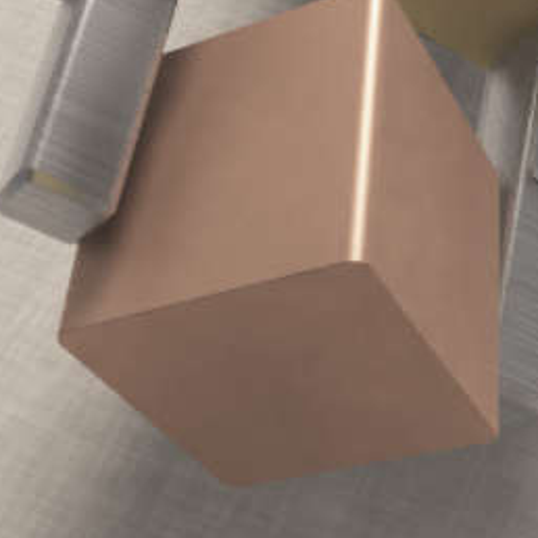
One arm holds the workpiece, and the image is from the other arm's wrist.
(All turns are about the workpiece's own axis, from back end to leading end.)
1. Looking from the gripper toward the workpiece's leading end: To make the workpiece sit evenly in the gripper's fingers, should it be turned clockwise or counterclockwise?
Clockwise
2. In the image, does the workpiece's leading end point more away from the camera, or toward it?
Toward
